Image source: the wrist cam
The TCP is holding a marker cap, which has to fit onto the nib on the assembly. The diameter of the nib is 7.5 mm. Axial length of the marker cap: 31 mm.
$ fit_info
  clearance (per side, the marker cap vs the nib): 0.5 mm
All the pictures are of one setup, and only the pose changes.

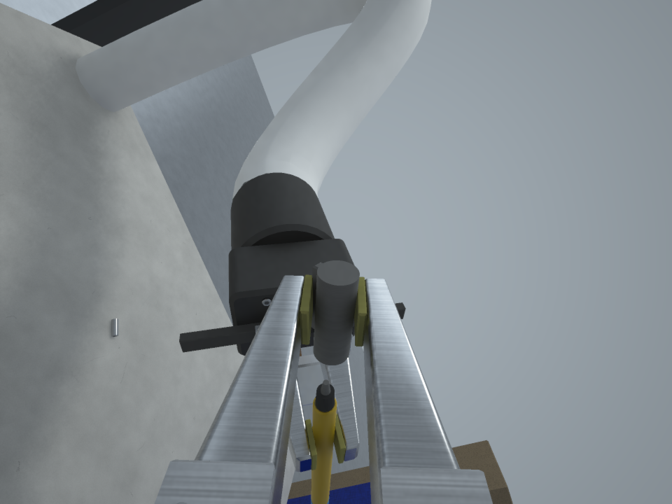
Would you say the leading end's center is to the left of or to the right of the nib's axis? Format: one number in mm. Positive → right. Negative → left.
1.2
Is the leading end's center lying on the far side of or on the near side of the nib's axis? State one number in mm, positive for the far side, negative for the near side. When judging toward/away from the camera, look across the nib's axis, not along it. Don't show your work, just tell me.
-3.8
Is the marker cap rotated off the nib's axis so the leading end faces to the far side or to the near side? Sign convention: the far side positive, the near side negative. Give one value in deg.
-2
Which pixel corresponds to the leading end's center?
(331, 351)
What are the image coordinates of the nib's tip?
(326, 382)

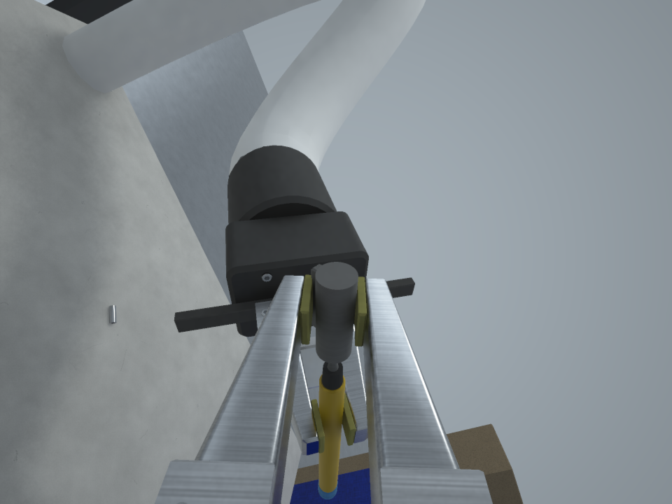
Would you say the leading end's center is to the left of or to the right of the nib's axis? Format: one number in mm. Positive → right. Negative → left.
0.0
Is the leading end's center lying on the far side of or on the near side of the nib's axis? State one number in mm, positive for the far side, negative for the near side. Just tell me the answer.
0.0
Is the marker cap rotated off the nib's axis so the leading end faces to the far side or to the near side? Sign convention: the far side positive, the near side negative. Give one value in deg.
0
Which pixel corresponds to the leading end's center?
(333, 348)
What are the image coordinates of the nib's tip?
(333, 357)

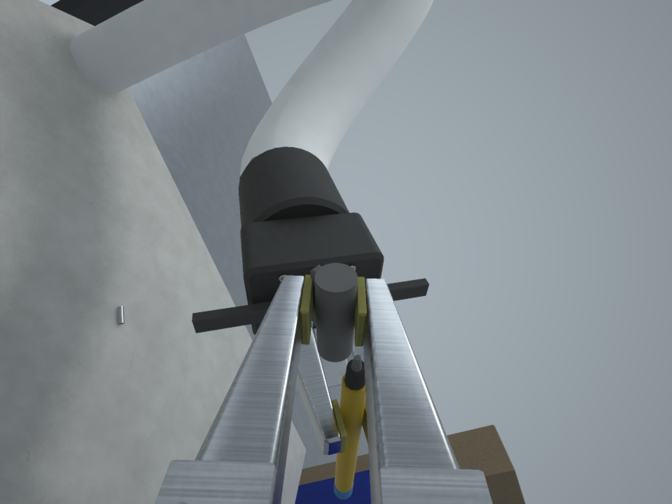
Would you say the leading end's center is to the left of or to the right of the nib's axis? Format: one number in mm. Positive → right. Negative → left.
-7.7
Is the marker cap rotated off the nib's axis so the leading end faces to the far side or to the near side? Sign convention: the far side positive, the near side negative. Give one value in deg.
3
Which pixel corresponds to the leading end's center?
(334, 347)
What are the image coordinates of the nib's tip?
(357, 357)

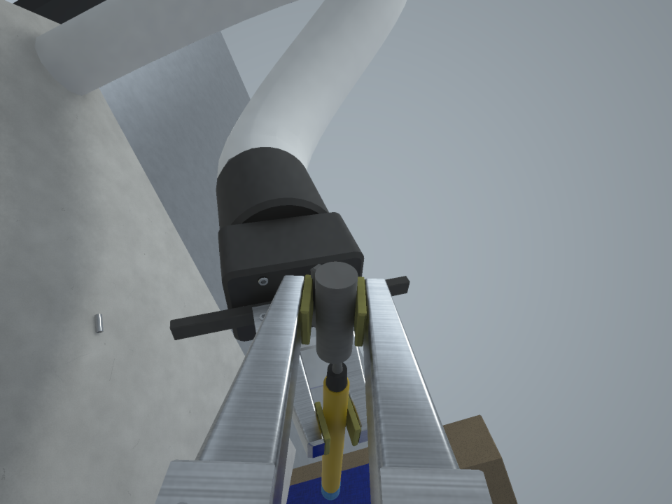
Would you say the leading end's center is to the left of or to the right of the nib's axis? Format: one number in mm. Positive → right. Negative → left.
-1.3
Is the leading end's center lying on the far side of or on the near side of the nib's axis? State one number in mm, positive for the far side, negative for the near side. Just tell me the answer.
-0.1
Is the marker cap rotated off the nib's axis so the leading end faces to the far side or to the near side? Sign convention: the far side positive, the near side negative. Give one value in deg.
-1
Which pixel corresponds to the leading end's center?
(334, 349)
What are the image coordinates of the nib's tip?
(337, 359)

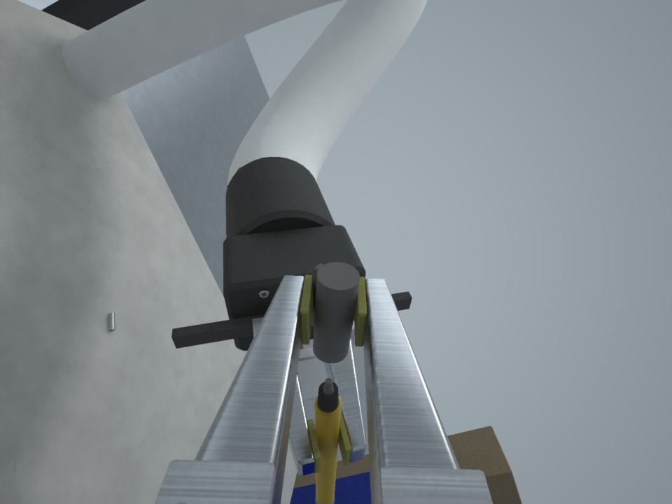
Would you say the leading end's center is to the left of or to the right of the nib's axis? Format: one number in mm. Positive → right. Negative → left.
0.3
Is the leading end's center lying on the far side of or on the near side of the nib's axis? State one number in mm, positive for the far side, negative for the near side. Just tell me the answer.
4.3
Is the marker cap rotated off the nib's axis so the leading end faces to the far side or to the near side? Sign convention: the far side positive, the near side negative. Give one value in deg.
0
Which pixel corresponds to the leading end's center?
(330, 348)
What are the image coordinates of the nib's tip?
(328, 380)

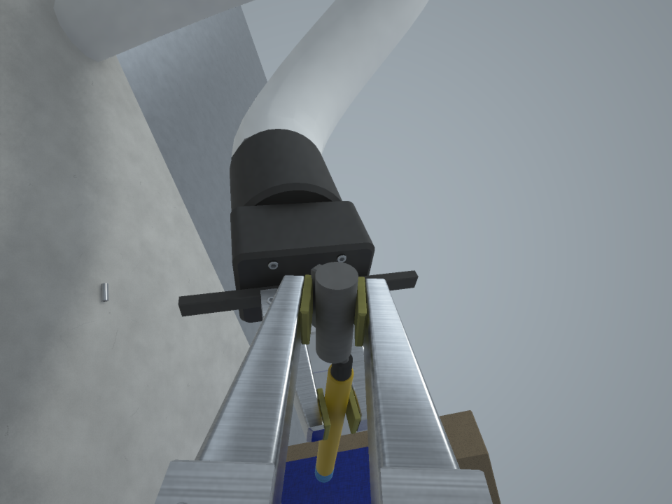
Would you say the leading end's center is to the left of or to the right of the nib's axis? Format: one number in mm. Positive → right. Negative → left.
-3.6
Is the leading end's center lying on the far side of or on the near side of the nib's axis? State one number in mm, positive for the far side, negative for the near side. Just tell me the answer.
-2.7
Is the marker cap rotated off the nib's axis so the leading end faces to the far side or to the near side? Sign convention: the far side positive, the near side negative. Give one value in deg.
-2
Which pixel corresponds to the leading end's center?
(333, 348)
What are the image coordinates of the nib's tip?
(344, 349)

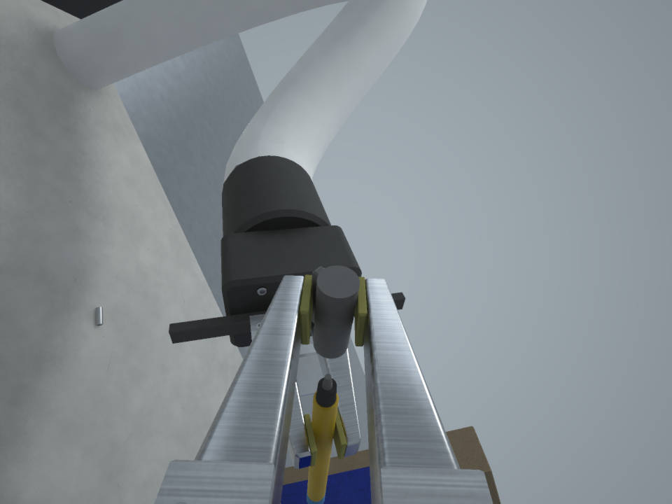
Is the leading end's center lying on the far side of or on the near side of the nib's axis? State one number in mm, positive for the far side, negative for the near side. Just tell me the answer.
3.8
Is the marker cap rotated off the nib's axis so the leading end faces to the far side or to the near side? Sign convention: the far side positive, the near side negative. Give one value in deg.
8
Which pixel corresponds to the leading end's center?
(330, 343)
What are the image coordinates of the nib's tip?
(328, 376)

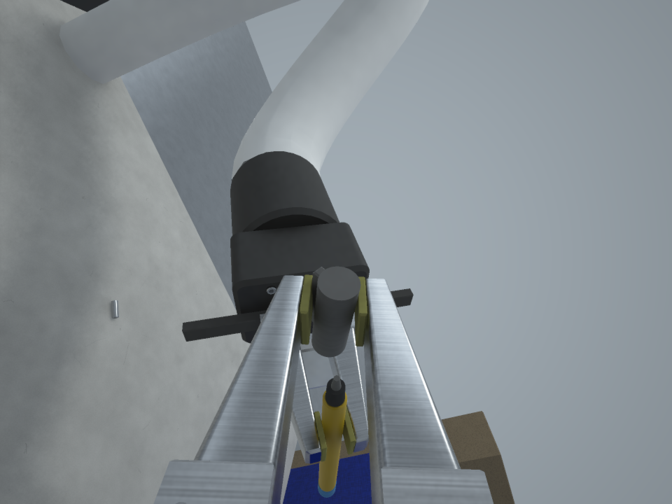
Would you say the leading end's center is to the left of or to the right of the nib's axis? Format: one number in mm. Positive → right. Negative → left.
-3.6
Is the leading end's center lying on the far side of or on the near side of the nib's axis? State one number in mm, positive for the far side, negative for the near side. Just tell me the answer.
3.5
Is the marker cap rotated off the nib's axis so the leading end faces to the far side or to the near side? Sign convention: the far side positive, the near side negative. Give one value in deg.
7
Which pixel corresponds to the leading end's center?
(328, 341)
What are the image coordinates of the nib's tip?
(336, 378)
